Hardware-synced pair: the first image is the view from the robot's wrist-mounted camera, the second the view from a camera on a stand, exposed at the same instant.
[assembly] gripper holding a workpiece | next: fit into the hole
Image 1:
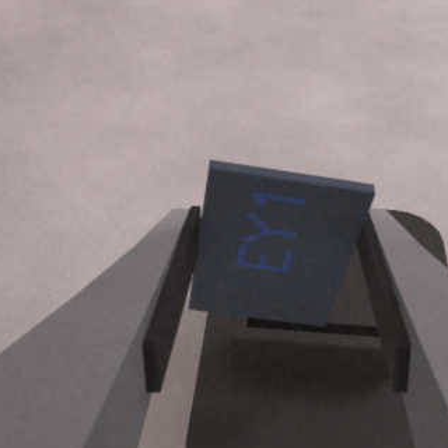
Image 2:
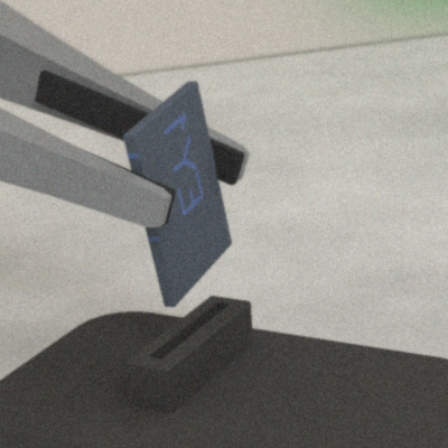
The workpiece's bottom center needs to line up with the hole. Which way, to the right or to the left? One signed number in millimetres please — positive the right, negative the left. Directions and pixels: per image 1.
10

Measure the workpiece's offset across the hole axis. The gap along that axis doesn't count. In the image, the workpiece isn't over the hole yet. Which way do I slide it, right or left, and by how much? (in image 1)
Right, 10 mm

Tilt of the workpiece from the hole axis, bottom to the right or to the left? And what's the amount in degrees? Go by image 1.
left, 7°

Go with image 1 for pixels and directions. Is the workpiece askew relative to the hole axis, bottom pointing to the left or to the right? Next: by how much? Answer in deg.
left, 7°

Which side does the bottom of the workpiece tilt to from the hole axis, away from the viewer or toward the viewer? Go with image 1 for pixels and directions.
away

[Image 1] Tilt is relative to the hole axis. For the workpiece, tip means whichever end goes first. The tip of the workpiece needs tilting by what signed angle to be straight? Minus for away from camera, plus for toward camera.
+5°

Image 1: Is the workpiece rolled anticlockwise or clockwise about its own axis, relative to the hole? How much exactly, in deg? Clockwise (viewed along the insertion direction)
anticlockwise, 2°

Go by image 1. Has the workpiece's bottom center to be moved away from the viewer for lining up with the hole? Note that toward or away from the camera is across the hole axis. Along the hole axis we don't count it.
yes

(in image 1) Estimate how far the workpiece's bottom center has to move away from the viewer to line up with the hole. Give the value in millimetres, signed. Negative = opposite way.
4
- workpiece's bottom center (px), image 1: (257, 314)
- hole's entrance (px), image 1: (313, 327)
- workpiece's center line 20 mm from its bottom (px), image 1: (278, 234)
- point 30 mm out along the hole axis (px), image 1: (331, 195)
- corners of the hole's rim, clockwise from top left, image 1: (247, 316), (380, 326), (381, 337), (246, 327)
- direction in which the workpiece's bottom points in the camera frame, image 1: [-0.18, 0.68, 0.71]
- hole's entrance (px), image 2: (190, 329)
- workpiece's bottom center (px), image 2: (199, 274)
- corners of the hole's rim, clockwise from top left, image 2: (148, 356), (217, 302), (230, 304), (161, 359)
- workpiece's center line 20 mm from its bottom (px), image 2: (176, 172)
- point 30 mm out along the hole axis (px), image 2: (177, 163)
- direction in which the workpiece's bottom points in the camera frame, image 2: [0.24, 0.87, 0.44]
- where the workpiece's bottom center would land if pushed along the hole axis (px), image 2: (201, 304)
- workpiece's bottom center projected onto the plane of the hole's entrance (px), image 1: (256, 336)

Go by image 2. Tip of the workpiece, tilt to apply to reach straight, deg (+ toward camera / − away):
4°

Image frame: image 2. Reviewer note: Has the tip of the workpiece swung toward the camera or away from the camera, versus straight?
The tip has swung 4° away from the camera.
